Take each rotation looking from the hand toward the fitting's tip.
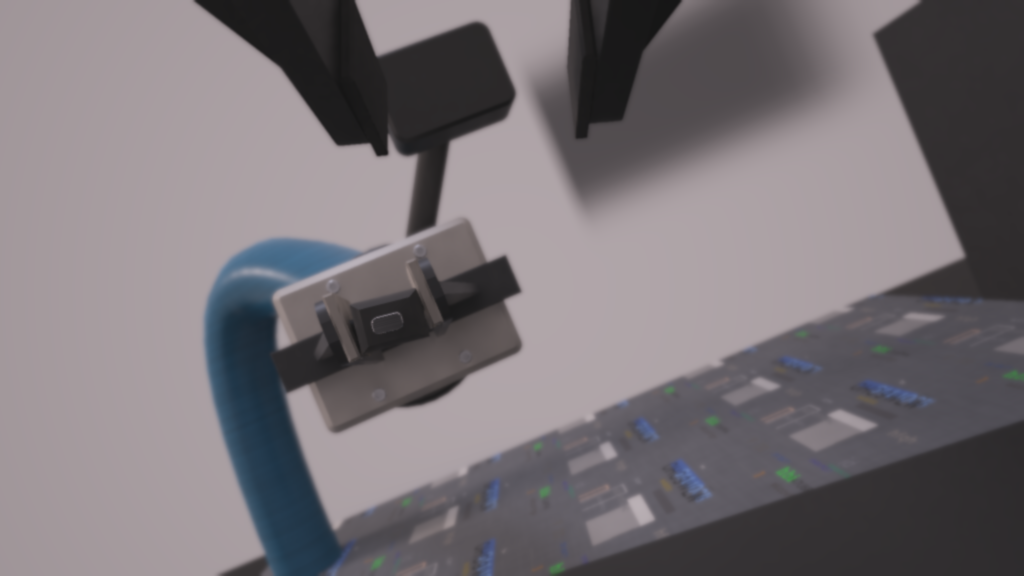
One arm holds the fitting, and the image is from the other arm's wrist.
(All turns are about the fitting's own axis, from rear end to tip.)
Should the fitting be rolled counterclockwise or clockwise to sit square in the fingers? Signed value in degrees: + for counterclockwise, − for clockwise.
-8.7

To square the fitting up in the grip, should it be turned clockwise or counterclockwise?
Clockwise
